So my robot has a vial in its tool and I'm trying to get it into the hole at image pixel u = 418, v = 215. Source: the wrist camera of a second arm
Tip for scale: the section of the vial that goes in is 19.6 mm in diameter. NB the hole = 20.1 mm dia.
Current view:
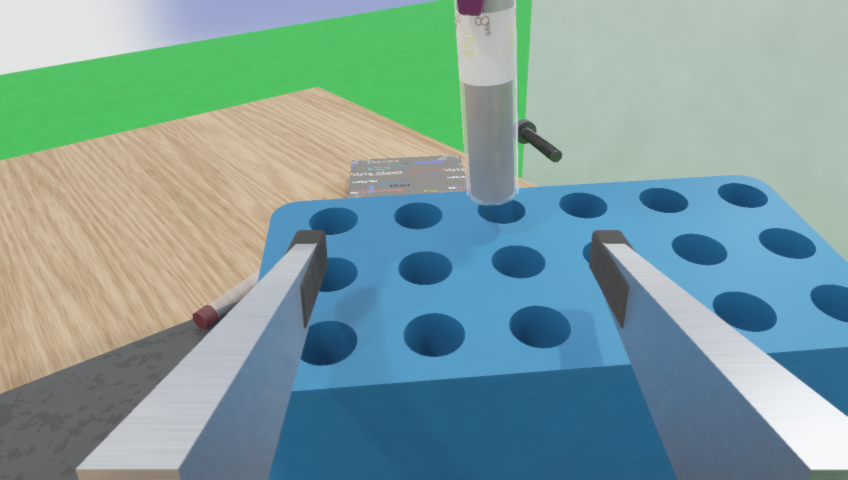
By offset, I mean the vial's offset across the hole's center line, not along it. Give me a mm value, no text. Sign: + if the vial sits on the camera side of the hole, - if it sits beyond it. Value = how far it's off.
9.8

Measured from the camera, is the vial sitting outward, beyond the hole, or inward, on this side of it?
Inward

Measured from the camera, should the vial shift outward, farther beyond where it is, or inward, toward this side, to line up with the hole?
Outward

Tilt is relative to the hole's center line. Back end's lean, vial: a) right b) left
b

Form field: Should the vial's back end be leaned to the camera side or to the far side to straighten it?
The back end should be leaned 2° to the camera side.

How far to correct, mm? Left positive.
29.5 mm
